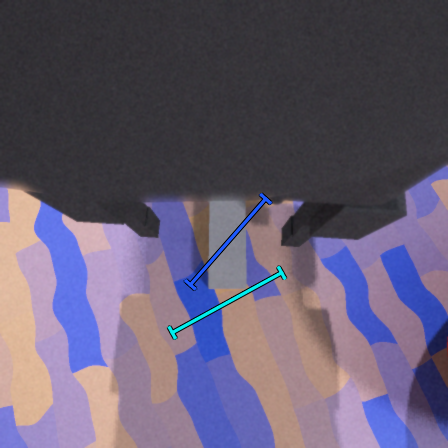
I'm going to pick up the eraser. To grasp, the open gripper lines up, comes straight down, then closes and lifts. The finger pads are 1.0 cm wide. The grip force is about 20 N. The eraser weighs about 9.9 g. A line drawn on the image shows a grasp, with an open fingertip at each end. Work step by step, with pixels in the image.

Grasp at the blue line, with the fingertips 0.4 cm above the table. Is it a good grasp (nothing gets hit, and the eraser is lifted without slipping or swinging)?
Open fingertips: (190, 284) and (265, 198)
Way in: clear.
The fingers overlap it by 0.7 cm from their tips.
Width at the pads: 4.1 cm
Once gripped, the pads press on it about 5° from head-on.
Weight: about 9.9 g
Center of mass: (227, 242), 0.1 cm horizontally from the middle of where it's gripped
The pads can hold that.
Answer: Yes.
